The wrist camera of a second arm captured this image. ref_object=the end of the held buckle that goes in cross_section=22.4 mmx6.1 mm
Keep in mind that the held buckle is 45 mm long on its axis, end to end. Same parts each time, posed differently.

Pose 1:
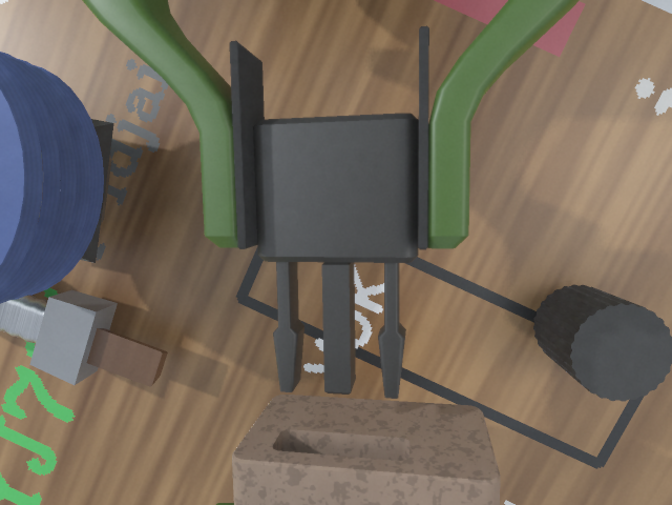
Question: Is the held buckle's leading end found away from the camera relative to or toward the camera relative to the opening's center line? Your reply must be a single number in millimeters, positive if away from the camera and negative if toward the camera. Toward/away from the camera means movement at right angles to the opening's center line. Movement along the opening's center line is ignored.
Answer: 0.0
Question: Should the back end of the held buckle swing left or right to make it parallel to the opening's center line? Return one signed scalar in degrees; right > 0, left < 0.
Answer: 0
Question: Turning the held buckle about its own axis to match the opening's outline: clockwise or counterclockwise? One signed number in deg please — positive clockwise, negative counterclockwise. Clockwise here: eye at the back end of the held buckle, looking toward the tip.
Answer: 0
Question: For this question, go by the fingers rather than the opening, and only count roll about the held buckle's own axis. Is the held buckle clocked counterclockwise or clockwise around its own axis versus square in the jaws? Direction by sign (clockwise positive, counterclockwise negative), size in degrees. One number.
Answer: 0
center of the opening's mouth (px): (341, 444)

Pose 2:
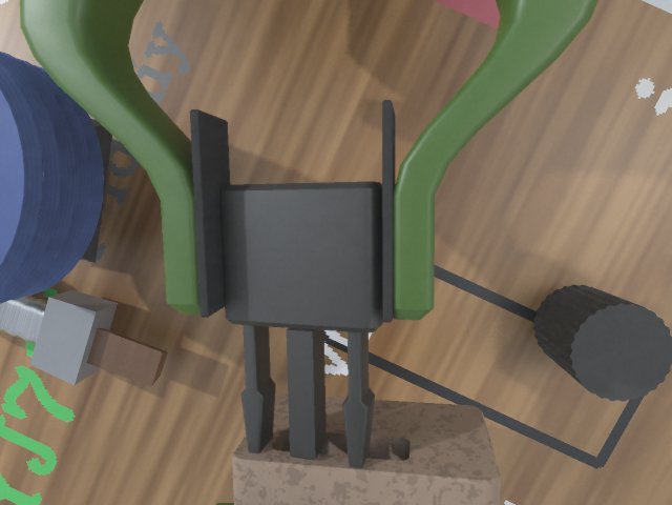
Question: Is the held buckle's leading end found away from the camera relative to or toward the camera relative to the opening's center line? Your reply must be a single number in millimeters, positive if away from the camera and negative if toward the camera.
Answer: -2.1
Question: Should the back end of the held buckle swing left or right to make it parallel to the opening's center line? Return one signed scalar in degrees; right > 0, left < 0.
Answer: 0
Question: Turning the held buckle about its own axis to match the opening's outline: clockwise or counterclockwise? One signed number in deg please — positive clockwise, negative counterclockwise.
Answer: -6
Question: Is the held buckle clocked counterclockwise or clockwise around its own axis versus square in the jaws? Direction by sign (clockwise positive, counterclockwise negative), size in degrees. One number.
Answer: +7
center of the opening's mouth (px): (341, 444)

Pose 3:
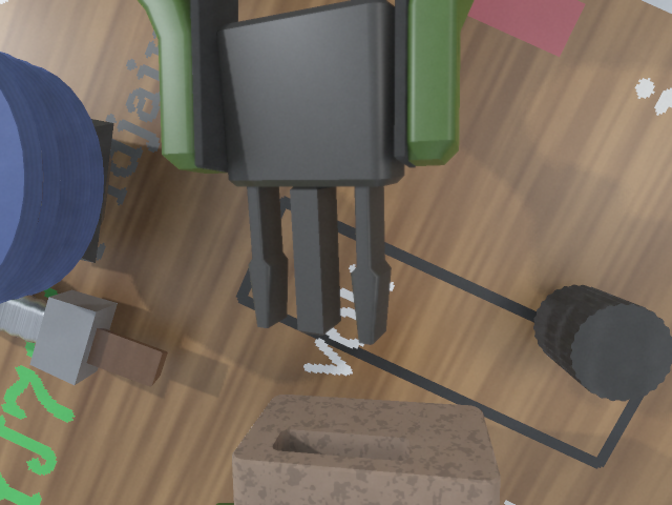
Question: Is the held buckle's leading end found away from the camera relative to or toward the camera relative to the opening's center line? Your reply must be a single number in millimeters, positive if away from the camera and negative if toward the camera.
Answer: -6.1
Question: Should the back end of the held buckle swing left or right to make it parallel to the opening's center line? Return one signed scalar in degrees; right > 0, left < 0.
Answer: +1
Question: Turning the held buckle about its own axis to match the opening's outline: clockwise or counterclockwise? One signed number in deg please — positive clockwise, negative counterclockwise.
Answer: -16
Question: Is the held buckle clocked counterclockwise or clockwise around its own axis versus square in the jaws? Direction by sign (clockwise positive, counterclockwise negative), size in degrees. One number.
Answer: +10
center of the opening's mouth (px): (341, 444)

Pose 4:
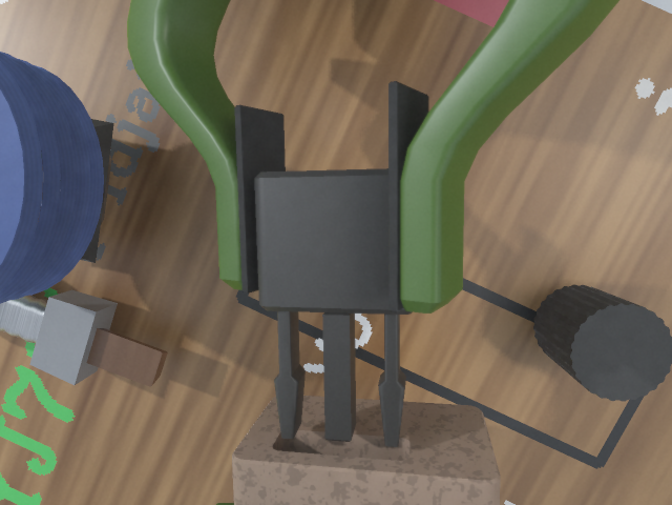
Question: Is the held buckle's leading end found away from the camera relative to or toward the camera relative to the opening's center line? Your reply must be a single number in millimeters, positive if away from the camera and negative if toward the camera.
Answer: -0.3
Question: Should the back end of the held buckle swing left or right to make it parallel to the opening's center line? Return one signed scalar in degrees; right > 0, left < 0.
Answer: 0
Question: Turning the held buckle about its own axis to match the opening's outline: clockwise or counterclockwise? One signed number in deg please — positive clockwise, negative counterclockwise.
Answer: 0
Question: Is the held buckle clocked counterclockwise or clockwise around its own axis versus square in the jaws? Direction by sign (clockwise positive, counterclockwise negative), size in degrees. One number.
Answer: -22
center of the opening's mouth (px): (341, 444)

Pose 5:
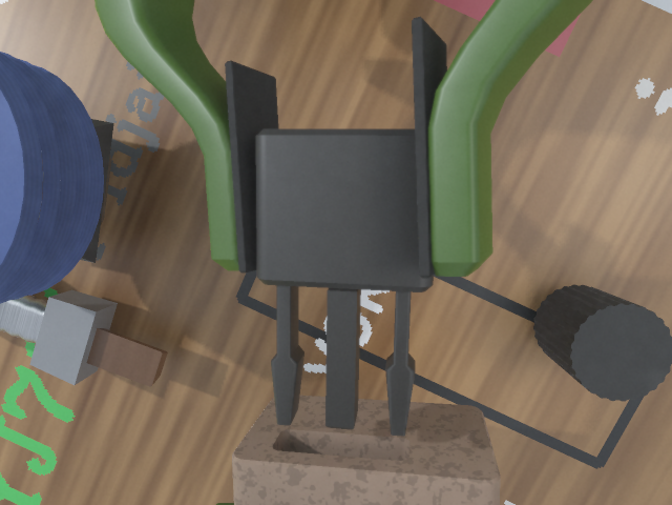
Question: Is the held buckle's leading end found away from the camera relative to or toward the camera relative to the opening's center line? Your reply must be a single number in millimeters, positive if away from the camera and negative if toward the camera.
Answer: -6.4
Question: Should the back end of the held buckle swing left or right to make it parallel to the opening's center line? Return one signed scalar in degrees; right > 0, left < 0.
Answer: -2
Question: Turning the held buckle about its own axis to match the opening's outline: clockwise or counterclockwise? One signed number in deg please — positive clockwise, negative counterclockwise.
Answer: +2
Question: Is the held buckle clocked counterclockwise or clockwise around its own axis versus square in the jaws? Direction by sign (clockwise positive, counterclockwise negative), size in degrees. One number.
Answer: -19
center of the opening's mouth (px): (341, 444)

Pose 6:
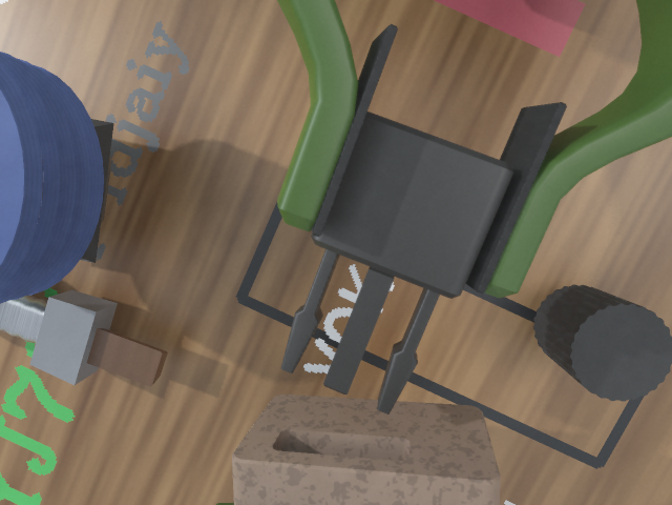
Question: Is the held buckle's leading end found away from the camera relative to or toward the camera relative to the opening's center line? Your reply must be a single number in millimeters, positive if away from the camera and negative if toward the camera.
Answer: +1.8
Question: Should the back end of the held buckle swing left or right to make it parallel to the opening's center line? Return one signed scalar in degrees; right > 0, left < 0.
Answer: -22
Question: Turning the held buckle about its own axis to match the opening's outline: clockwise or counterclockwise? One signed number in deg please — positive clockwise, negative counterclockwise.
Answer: +2
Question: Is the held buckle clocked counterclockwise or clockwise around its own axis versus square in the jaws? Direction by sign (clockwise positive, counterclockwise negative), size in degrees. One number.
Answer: +17
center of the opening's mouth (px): (341, 444)

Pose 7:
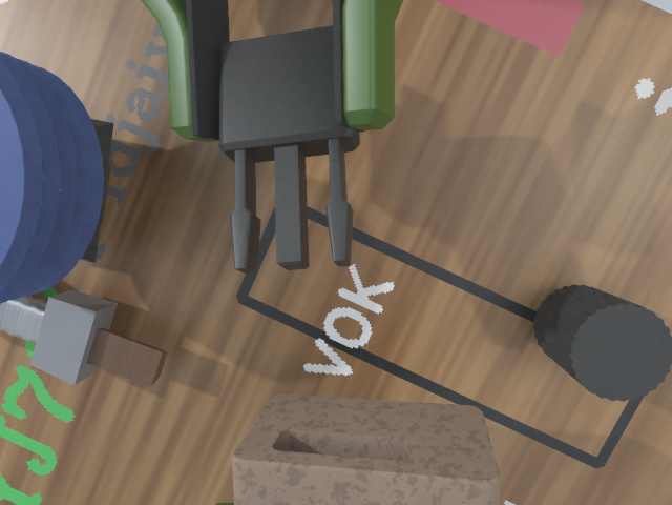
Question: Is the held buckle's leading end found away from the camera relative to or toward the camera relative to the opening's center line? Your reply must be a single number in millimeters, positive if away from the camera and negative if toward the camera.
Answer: +6.3
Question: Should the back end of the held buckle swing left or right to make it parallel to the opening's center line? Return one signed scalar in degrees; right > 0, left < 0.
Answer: +1
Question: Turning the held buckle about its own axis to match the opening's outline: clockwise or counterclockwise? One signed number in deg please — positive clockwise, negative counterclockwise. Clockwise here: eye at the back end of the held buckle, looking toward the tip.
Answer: +1
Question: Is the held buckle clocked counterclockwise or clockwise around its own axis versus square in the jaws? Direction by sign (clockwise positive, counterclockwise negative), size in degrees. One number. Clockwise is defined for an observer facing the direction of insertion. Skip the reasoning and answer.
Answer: -13
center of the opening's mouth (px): (341, 444)

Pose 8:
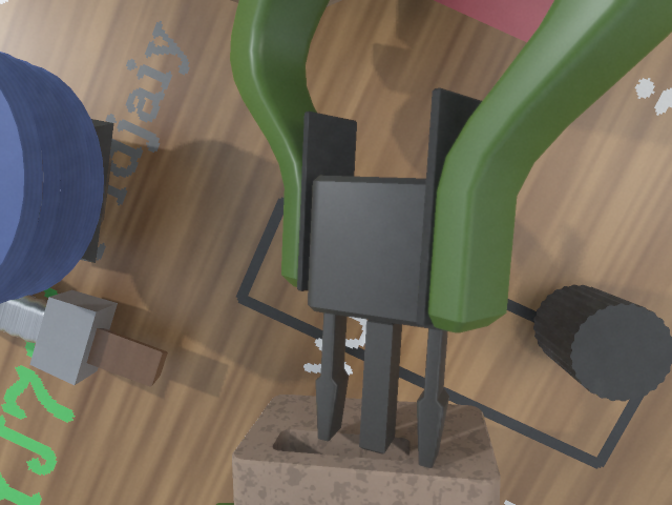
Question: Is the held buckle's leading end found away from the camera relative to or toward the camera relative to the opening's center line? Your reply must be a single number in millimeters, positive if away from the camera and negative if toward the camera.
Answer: -1.6
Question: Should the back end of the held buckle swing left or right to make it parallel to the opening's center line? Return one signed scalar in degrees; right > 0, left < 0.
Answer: -4
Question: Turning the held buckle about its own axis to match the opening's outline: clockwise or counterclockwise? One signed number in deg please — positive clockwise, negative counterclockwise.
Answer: -13
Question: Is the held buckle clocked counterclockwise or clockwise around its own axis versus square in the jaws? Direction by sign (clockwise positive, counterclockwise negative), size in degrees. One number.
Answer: -26
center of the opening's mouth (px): (341, 444)
